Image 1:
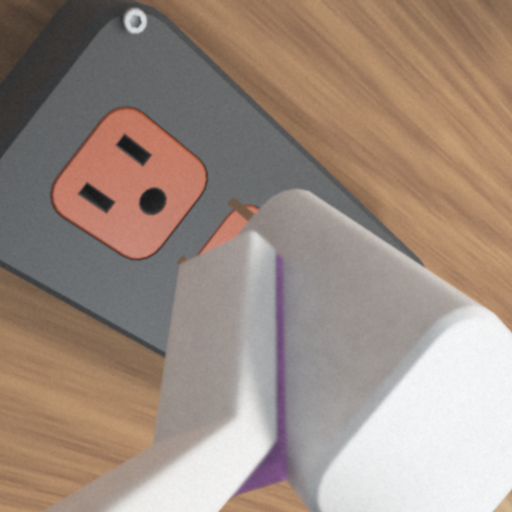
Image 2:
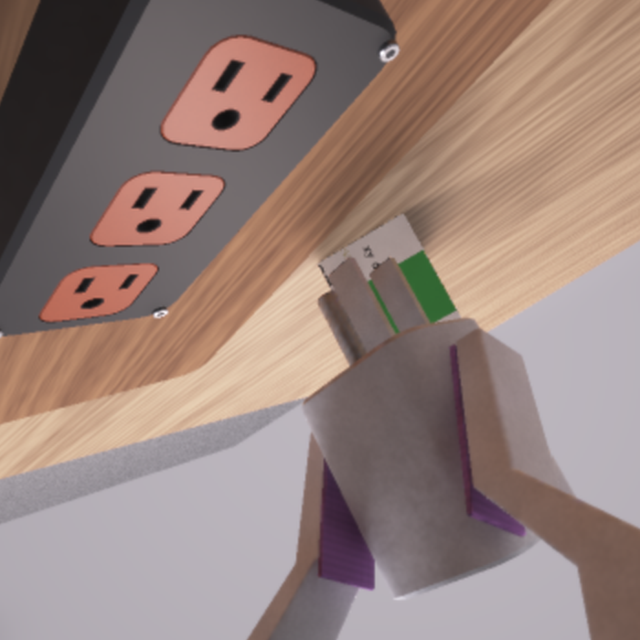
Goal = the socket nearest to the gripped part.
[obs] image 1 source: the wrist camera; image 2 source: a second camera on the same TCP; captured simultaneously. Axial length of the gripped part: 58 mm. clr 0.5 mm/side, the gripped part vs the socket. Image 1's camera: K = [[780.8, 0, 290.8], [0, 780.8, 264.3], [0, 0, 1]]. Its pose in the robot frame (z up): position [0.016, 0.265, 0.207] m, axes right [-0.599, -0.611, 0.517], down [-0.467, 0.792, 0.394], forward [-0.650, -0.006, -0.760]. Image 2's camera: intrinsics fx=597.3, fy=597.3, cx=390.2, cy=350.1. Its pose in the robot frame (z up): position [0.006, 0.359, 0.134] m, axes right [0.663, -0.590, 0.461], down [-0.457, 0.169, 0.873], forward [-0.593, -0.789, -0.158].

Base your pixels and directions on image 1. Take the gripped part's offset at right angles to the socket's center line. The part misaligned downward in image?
No

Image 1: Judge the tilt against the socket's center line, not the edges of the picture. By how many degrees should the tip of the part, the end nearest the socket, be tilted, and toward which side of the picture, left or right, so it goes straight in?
2° to the left

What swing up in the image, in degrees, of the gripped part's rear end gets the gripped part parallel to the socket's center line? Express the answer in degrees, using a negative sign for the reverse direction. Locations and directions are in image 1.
0

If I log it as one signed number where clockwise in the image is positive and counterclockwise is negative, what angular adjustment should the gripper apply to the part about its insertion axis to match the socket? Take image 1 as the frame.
-2°

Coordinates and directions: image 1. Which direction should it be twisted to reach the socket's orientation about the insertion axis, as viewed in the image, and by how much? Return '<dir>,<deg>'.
counterclockwise,2
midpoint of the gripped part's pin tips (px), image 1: (235, 254)
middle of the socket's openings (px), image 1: (133, 187)
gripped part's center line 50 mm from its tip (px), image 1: (411, 416)
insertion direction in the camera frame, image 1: [-0.52, -0.39, 0.76]
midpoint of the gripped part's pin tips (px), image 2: (344, 279)
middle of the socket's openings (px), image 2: (240, 100)
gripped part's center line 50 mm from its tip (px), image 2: (466, 511)
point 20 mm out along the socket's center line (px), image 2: (282, 180)
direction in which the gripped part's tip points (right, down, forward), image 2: [-0.46, -0.87, 0.20]
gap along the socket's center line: 43.6 mm
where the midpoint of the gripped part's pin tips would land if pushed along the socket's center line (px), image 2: (251, 102)
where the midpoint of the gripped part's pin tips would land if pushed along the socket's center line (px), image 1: (141, 176)

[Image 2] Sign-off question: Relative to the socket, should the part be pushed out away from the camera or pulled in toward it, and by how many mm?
In toward the camera, 2.3 mm

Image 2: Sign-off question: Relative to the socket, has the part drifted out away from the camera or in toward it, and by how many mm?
Out away from the camera, 2.3 mm
